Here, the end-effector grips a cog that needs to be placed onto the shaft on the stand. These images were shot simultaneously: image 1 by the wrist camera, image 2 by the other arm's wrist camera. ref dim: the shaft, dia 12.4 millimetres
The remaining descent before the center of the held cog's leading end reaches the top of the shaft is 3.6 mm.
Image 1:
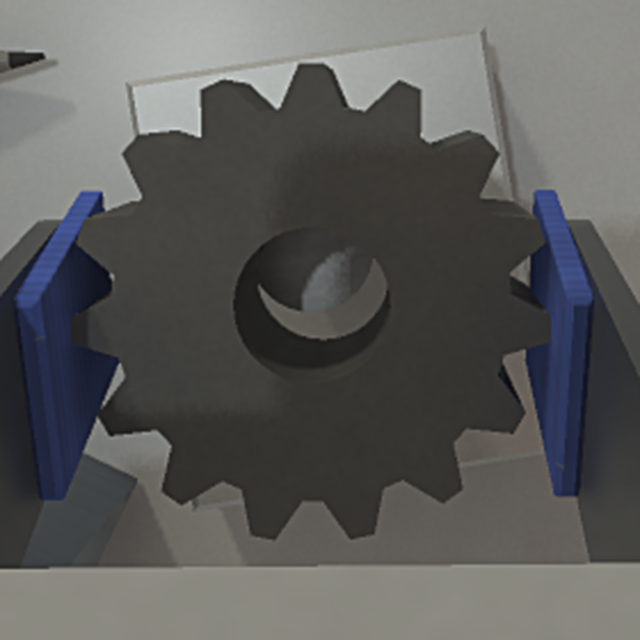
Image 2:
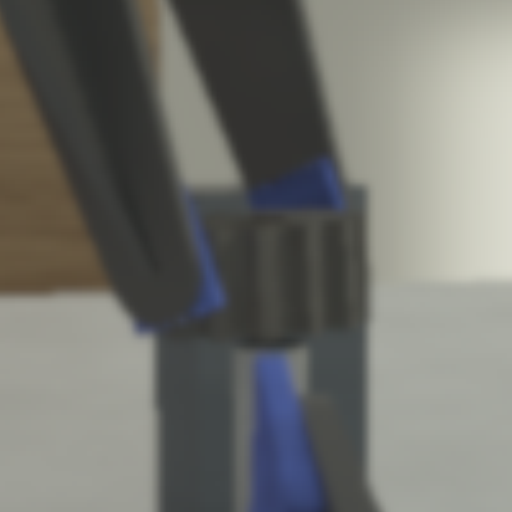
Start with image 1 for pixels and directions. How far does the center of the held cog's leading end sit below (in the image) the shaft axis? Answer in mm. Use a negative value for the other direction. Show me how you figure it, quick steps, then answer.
Leading end at (323, 273), shaft at (311, 249)
Gap along the axis ≈ 3.6 mm
Pushed straight on, it lands at (325, 270)
Its miss has a component of 20.7 px toward the bottom of the picture
Scale that way ≈ 10.16 px/mm
Offset = 20.7 / 10.16 = 2.0 mm
Final answer: 2.0
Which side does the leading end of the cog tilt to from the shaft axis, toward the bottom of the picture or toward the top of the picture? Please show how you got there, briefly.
Leading end at (323, 273)
10 mm back along its center line: (317, 290)
If it were straight, that would be at (317, 284)
The difference has a component of 6.3 px toward the bottom of the picture
At about 11.56 px/mm, that's 6.3 / 11.56 = 0.5 mm
Its rear end leans asin(0.5 / 10) = 3° that way, so its leading end points toward the top of the picture
Final answer: up
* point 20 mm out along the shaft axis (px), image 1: (295, 267)
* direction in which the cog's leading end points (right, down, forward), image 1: [-0.02, -0.05, 1.00]
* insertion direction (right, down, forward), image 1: [-0.02, 0.01, 1.00]
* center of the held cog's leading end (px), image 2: (255, 323)
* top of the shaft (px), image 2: (270, 344)
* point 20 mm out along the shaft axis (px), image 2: (270, 225)
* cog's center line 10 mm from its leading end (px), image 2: (252, 263)
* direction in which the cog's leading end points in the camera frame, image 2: [0.06, 0.99, 0.13]
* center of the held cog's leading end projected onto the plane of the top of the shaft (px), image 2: (255, 344)
